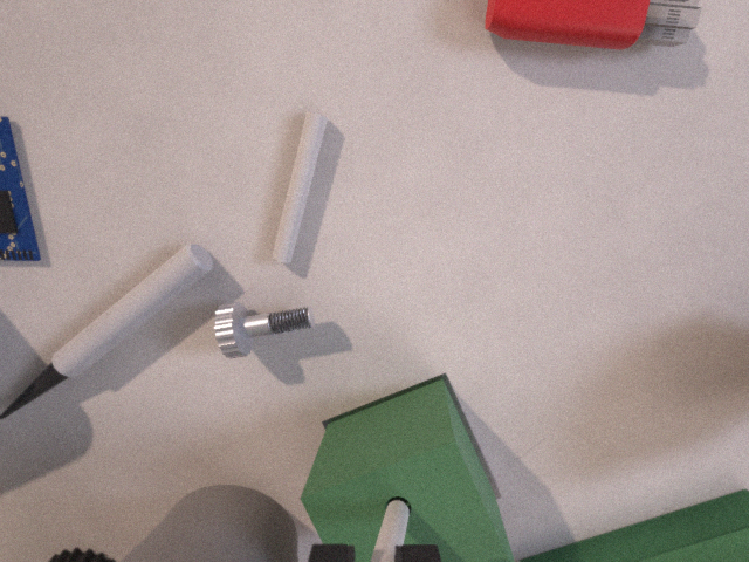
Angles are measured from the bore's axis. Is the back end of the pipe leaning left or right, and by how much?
Left, 6°

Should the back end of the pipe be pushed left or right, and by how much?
Right, 6°

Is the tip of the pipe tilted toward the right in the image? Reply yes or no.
yes

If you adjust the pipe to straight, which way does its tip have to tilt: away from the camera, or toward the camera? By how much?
Toward the camera, 11 degrees

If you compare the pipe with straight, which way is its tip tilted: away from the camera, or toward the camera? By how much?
Away from the camera, 11 degrees
